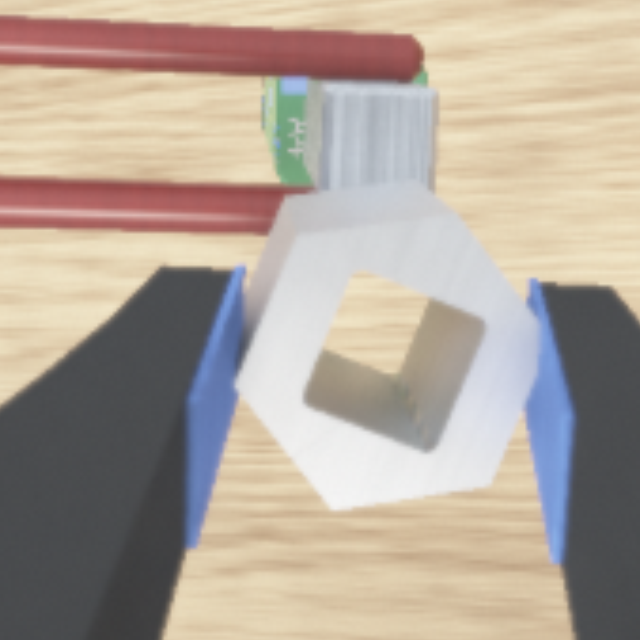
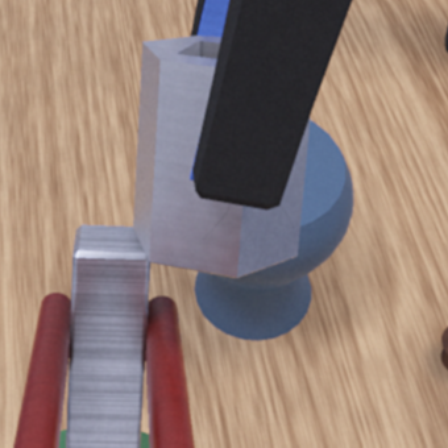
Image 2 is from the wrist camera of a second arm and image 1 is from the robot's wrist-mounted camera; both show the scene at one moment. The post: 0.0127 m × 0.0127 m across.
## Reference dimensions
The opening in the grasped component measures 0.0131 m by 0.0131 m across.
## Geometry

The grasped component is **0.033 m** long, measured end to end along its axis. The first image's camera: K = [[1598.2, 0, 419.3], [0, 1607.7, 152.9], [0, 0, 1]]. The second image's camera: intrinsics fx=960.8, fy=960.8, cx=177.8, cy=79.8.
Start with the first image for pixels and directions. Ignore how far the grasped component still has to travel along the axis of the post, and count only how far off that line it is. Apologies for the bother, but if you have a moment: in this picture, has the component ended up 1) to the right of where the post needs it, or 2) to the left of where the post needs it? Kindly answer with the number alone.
2
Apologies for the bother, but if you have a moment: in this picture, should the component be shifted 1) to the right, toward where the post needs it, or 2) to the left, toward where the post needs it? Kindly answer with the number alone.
1
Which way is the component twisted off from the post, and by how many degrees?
Clockwise, 20°
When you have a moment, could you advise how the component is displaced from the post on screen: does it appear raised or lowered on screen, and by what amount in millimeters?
Lowered, 17 mm
